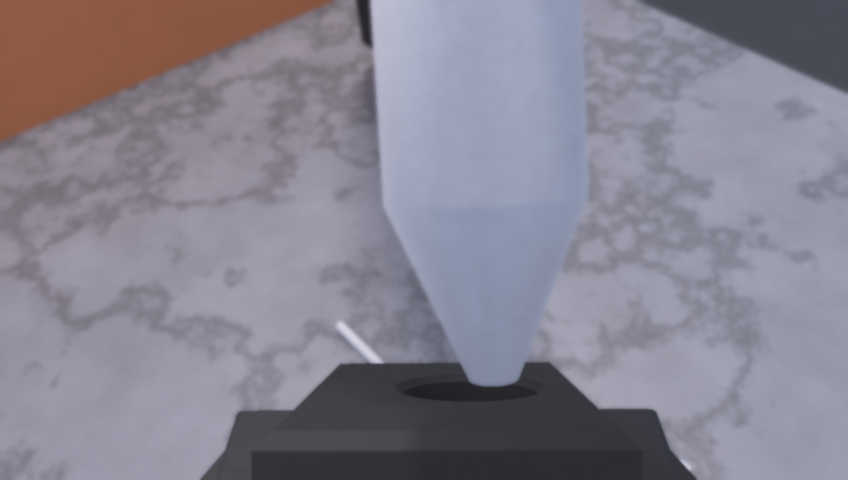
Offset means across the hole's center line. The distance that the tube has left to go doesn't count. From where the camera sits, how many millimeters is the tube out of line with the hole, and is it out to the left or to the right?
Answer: 3 mm, to the right
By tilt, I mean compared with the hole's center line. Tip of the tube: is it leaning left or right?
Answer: Right.
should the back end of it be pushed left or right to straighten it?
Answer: right
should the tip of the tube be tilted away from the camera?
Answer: no
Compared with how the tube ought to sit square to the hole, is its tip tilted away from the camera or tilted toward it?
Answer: Away from the camera
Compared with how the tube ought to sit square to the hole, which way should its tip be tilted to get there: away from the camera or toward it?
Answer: Toward it
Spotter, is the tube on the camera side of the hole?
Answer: Yes
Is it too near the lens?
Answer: Yes
